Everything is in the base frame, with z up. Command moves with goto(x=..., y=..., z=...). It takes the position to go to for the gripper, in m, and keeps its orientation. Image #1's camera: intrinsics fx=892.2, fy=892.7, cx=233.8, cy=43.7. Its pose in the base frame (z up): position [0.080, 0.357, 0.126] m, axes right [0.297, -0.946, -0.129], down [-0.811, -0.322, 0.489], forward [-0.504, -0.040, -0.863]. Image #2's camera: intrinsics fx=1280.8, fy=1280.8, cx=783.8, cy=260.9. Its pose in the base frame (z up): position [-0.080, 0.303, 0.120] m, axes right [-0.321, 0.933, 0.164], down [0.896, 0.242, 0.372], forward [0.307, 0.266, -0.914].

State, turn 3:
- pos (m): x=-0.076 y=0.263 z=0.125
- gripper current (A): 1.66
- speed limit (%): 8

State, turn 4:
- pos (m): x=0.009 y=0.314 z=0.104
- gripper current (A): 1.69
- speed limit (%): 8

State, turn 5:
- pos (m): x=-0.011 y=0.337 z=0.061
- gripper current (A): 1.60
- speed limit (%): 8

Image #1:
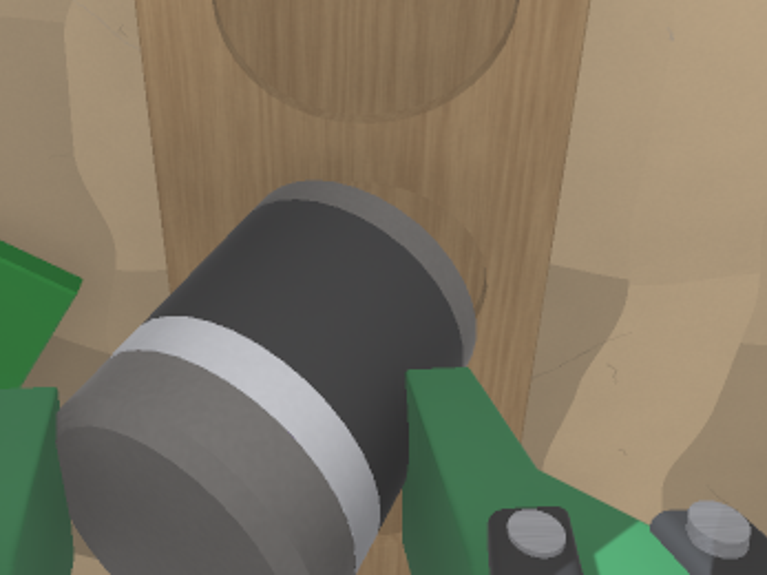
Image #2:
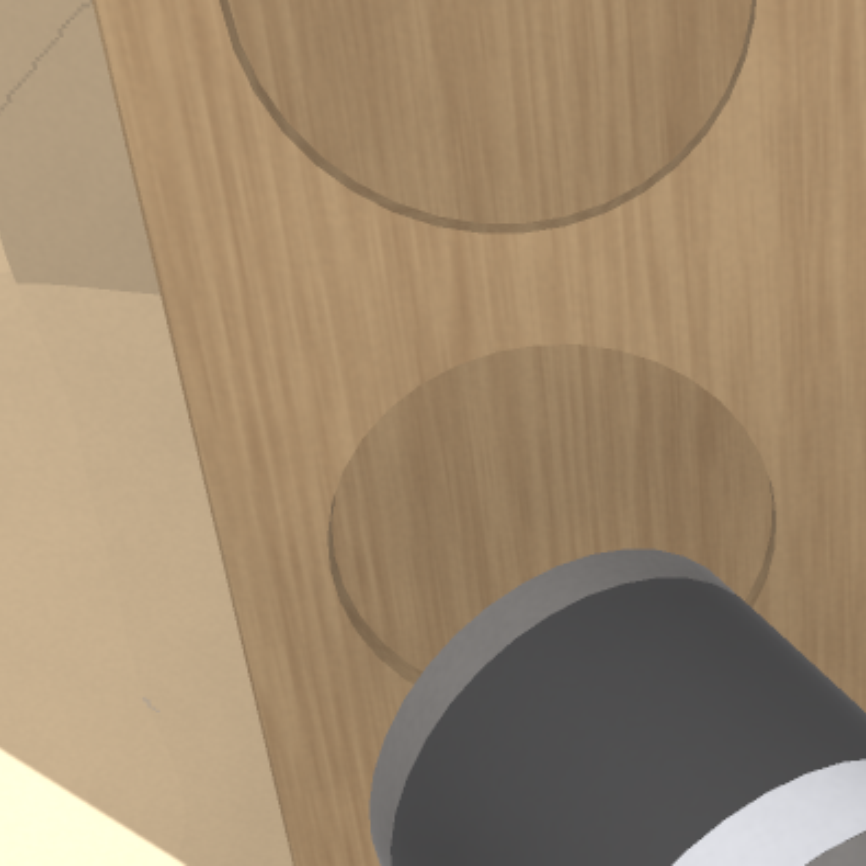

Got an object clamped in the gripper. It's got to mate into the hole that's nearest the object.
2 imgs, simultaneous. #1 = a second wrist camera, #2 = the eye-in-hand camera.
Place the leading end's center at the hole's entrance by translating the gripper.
goto(x=-0.021, y=0.334, z=0.050)
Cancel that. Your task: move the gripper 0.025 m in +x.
goto(x=0.014, y=0.337, z=0.061)
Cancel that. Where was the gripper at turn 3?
x=-0.076 y=0.263 z=0.125
